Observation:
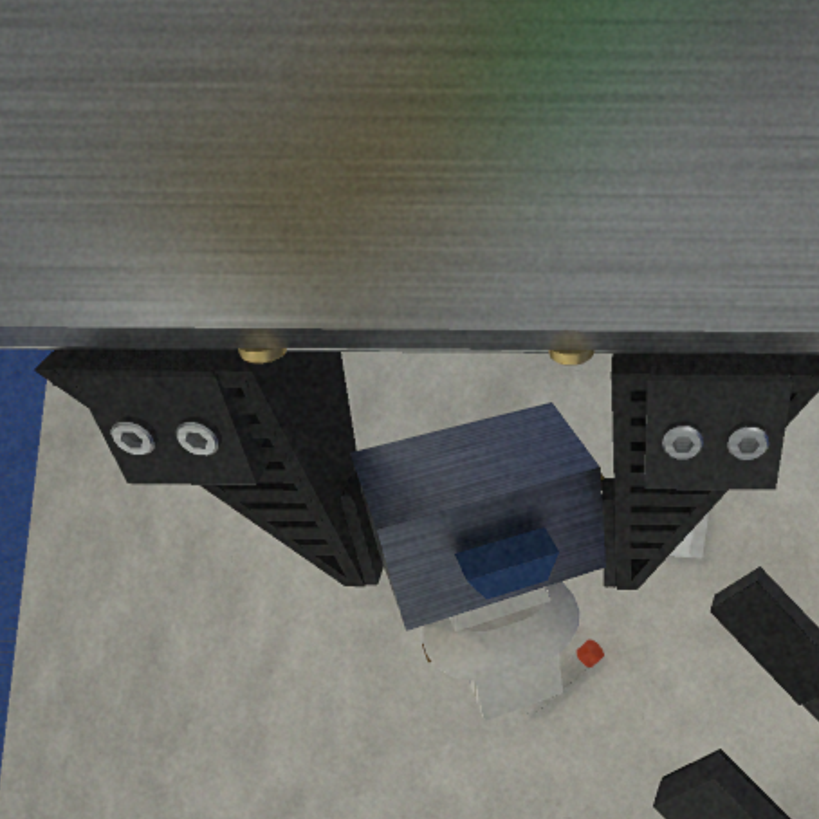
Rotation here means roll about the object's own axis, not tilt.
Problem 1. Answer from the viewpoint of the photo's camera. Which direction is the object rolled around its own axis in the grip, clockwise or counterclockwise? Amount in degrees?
counterclockwise, 25.2°
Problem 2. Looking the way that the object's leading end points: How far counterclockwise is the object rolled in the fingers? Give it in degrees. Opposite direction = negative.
25.2
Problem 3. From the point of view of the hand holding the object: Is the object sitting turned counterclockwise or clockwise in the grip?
counterclockwise
